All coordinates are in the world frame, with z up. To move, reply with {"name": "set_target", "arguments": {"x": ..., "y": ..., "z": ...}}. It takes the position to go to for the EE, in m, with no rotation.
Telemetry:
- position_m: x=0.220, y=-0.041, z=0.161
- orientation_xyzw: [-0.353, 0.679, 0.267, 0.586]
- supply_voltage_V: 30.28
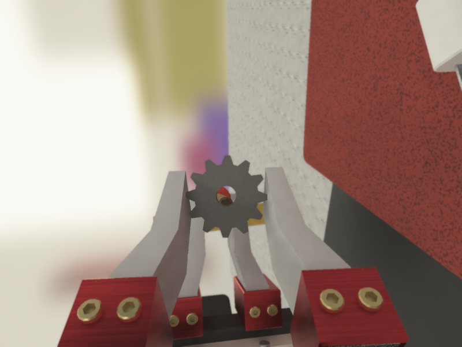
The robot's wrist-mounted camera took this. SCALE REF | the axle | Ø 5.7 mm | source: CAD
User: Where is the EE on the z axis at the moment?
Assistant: 0.161
